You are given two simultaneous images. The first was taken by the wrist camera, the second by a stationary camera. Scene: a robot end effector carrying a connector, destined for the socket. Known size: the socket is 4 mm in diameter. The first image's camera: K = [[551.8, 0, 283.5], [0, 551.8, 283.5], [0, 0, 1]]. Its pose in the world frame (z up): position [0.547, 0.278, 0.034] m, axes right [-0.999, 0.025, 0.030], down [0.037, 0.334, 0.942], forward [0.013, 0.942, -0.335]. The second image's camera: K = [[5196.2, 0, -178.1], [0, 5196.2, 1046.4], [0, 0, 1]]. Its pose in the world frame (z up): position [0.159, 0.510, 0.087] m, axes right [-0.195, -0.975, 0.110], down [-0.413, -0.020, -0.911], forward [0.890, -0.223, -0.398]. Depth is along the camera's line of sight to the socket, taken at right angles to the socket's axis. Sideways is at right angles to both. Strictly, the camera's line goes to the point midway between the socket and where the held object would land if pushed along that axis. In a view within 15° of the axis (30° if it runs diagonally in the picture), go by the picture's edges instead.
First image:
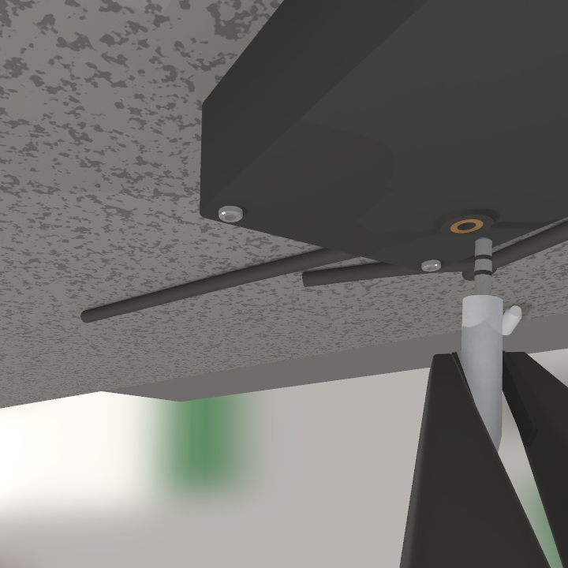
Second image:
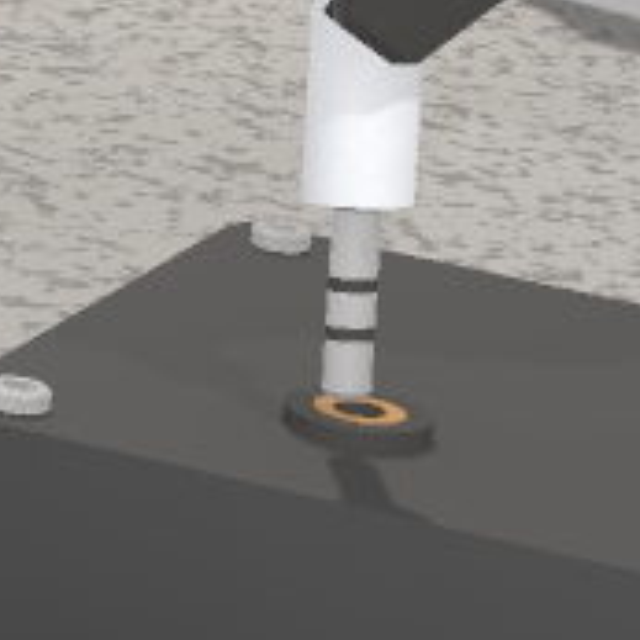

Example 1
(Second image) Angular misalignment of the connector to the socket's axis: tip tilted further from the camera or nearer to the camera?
nearer
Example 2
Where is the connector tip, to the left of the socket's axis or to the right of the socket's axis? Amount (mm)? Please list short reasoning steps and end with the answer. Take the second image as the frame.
Tip at (346, 397), socket at (359, 409)
Gap along the axis ≈ 2.1 mm
Pushed straight in, it lands at (341, 425)
Its miss has a component of 15.5 px to the left
Scale that way ≈ 13.81 px/mm
Offset = 15.5 / 13.81 = 1.1 mm
Answer: left, 1.1 mm
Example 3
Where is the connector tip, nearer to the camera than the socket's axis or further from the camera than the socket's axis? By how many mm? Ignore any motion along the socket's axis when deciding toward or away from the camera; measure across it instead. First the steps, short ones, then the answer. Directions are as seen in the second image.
The second image: tip at (346, 397), socket at (359, 409)
The first image: tip at (483, 239), socket at (466, 226)
Let g be the gap along the axis, d the offset away from the second image's camera, and s the offset to the right in the second image
s ≈ -1.1 mm
In the second image it looks 0.7 mm out along the axis: 0.96 g + 0.27 d = 0.7
In the first image it looks 3.1 mm across the axis (right is positive): -0.78 d + 0.62 s = 3.1
Solving: g = 2.1 mm, d = -4.8 mm
Answer: nearer, 4.8 mm
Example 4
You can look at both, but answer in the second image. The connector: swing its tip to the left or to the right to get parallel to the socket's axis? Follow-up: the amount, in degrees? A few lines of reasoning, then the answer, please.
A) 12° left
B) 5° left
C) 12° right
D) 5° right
Tip at (346, 397)
20 mm back along its center line: (362, 116)
If it were straight, that would be at (388, 124)
The difference has a component of 26.9 px to the left
At about 14.18 px/mm, that's 26.9 / 14.18 = 1.9 mm
Its rear end leans asin(1.9 / 20) = 5° that way, so its tip points to the right
Answer: B
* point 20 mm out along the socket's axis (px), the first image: (480, 314)
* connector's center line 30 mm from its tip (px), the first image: (481, 375)
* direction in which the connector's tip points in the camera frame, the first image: [0.12, -0.95, 0.28]
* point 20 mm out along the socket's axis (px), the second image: (402, 141)
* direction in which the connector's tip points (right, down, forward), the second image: [-0.03, 0.96, 0.27]
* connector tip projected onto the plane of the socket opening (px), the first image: (482, 230)
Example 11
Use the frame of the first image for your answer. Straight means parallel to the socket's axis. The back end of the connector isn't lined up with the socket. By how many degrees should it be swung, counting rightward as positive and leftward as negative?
+9°
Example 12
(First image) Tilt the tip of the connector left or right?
Left
